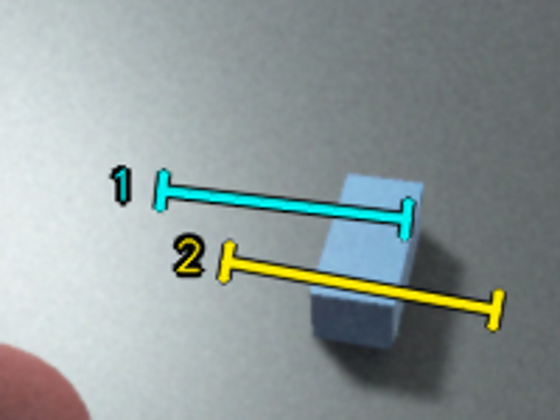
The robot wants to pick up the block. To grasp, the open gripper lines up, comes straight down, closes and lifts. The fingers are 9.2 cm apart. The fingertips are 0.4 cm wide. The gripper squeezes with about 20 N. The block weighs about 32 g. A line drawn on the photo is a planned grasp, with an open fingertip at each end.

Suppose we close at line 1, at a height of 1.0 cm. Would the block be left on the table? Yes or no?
Yes
